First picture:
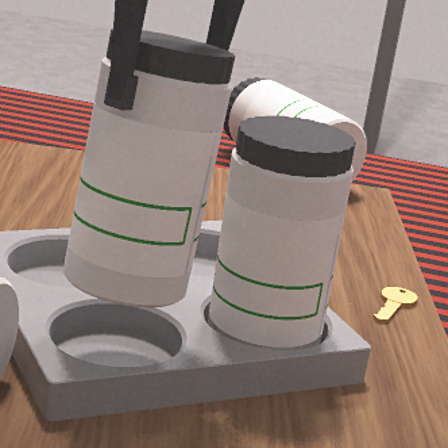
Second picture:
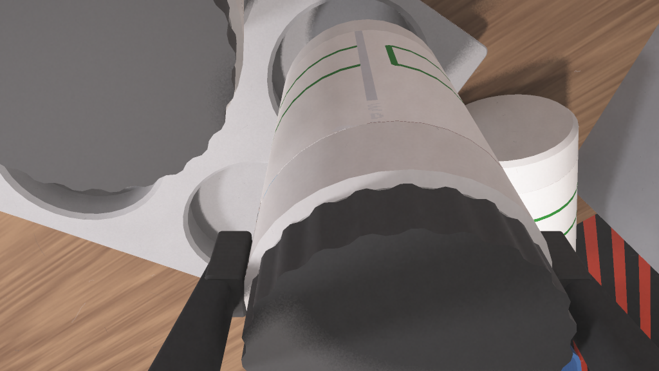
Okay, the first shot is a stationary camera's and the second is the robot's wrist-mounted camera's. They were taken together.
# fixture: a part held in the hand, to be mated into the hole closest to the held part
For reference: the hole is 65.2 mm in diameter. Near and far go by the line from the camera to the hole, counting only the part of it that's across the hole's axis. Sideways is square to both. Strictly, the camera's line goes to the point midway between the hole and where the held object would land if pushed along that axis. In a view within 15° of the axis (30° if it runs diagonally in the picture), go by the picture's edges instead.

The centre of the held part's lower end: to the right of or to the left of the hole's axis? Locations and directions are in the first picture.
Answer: Right
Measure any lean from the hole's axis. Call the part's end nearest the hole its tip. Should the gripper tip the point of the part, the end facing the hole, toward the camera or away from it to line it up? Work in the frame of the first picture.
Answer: Away from it
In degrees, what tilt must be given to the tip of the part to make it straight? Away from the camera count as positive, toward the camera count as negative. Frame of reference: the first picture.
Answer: +6°
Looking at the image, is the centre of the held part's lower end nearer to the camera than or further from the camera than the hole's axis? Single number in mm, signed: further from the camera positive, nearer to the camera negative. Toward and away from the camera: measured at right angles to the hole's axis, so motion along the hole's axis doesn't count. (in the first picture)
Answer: -1
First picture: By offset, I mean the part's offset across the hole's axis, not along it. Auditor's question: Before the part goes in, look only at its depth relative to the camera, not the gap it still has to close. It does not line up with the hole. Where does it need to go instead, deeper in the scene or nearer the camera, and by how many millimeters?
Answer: Deeper in the scene, 1 mm
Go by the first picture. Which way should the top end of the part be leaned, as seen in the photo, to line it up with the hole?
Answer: Left
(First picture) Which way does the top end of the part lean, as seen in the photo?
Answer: Right
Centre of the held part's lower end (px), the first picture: (124, 284)
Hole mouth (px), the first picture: (116, 330)
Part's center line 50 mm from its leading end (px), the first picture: (144, 184)
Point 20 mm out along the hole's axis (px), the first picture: (120, 294)
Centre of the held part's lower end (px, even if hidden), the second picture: (363, 100)
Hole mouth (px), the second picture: (350, 80)
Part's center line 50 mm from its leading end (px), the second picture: (374, 167)
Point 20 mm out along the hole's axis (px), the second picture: (359, 98)
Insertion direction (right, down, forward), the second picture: [-0.14, -0.54, 0.83]
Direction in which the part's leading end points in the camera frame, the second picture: [0.00, -0.53, 0.85]
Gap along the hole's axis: 26 mm
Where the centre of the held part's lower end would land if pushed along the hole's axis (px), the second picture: (350, 75)
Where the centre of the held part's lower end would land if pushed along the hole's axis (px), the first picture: (119, 332)
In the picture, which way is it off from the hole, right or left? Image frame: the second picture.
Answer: right
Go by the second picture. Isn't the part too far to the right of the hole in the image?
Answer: Yes
